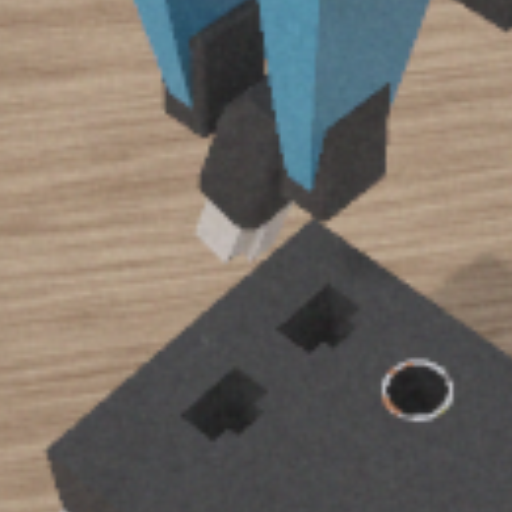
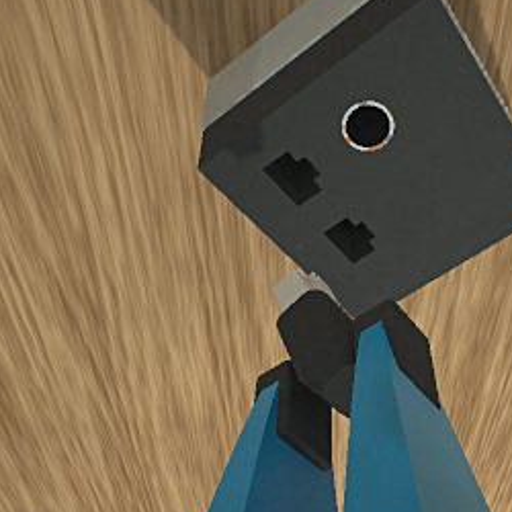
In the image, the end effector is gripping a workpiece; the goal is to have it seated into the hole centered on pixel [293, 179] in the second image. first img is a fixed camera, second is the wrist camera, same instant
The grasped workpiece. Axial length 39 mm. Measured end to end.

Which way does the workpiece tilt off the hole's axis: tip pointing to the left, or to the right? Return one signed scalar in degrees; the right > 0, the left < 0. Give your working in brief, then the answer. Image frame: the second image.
Tip at (301, 295)
30 mm back along its center line: (340, 366)
If it were straight, that would be at (306, 400)
The difference has a component of 34.9 px to the right
At about 5.56 px/mm, that's 34.9 / 5.56 = 6.3 mm
Its rear end leans asin(6.3 / 30) = 12° that way, so its tip points to the left
Answer: -12
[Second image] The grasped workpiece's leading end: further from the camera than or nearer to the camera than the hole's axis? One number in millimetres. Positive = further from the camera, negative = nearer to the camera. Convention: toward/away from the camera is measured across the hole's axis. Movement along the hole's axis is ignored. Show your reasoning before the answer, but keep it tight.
The second image: tip at (301, 295), hole at (293, 179)
The first image: tip at (236, 228), hole at (318, 318)
Let g be the gap along the axis, d the offset away from the second image's camera, and s the offset to the right in the second image
s ≈ 0.9 mm
In the second image it looks 23.8 mm out along the axis: 0.51 g + 0.86 d = 23.8
In the first image it looks 14.3 mm out along the axis: 0.58 g - 0.08 d - 0.81 s = 14.3
Solving: g = 27.5 mm, d = 11.4 mm
Answer: 11.4
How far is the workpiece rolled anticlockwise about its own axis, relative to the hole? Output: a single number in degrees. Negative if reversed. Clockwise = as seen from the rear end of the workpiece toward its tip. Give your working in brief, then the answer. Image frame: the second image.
Across its tip, its midline runs from (286, 308) to (316, 281)
Matched to the hole, that would run from (286, 308) to (316, 281)
So it's rolled about 0°
Answer: 0
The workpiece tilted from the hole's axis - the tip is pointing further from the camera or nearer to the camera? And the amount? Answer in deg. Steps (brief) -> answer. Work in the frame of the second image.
Tip at (301, 295)
30 mm back along its center line: (340, 366)
If it were straight, that would be at (306, 400)
The difference has a component of 26.5 px nearer to the camera
At about 3.72 px/mm, that's 26.5 / 3.72 = 7.1 mm
Its rear end leans asin(7.1 / 30) = 14° that way, so its tip points further from the camera
Answer: Further, 14°
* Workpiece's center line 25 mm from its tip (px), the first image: (271, 144)
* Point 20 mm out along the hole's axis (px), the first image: (313, 242)
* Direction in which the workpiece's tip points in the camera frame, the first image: [-0.28, 0.40, 0.87]
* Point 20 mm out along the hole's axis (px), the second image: (294, 230)
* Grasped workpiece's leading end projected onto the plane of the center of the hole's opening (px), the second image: (298, 222)
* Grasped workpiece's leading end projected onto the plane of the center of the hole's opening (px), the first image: (249, 333)
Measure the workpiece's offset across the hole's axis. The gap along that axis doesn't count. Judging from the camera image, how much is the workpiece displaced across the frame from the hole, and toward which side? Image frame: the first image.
11.3 mm toward the left
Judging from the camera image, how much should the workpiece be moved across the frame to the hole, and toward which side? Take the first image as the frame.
11.3 mm toward the right
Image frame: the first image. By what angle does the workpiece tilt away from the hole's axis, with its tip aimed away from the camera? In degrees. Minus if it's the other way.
11
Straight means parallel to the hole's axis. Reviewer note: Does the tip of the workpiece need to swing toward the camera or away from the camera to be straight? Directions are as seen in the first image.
The tip needs to swing 11° toward the camera.
